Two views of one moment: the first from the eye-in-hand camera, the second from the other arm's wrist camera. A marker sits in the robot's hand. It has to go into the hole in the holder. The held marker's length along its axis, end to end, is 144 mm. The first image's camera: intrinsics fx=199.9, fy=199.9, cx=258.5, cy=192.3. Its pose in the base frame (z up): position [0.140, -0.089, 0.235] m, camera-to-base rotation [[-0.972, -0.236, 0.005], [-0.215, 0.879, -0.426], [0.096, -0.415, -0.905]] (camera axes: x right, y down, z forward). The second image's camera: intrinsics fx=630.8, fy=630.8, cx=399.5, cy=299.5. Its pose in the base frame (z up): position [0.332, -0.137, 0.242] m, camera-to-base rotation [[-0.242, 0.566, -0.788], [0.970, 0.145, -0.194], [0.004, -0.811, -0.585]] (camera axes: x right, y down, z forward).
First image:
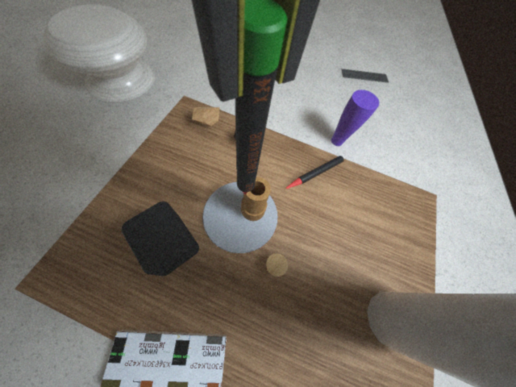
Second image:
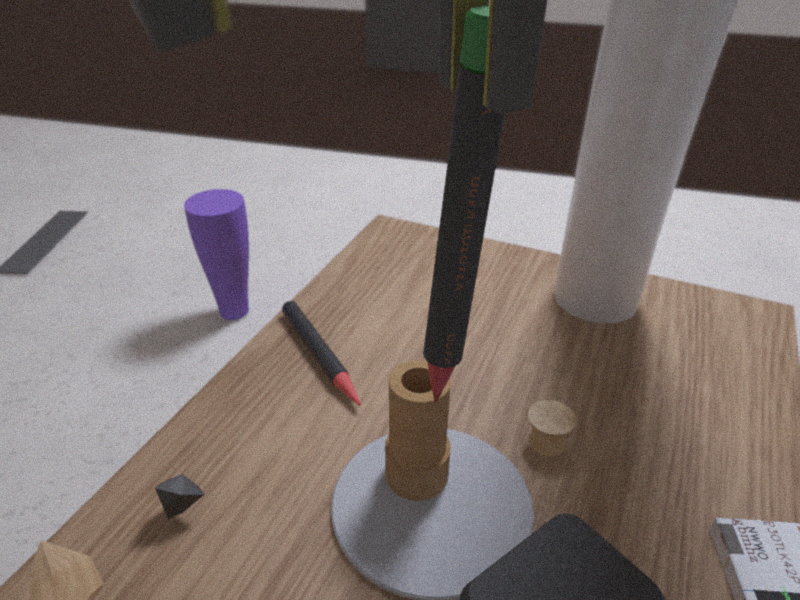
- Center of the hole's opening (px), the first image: [257, 188]
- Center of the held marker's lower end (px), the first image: [244, 193]
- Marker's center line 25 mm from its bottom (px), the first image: [245, 183]
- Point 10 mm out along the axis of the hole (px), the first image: [258, 183]
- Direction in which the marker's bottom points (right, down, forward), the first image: [-0.10, 0.35, 0.93]
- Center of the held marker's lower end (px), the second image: [435, 400]
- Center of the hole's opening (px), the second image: [419, 380]
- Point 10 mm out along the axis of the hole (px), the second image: [420, 361]
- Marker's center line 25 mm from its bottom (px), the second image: [443, 352]
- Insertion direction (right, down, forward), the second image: [0.00, 0.81, 0.58]
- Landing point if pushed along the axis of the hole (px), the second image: [435, 400]
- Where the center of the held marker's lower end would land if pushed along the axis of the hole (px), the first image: [244, 193]
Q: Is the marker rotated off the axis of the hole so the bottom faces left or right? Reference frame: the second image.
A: Left
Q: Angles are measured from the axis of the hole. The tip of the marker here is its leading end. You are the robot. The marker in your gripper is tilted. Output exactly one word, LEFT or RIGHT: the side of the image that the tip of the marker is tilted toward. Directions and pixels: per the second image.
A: LEFT
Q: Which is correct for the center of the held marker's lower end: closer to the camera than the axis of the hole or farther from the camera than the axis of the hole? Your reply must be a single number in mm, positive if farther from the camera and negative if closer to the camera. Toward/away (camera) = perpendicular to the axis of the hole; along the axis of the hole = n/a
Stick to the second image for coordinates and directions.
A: -11.5
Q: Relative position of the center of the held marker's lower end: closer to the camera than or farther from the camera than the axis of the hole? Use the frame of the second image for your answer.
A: Closer
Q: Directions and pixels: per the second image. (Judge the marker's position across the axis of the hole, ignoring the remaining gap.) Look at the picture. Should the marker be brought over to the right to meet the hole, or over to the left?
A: left
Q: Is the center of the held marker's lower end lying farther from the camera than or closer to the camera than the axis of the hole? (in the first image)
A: Closer
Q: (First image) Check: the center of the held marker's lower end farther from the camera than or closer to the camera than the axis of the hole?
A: Closer
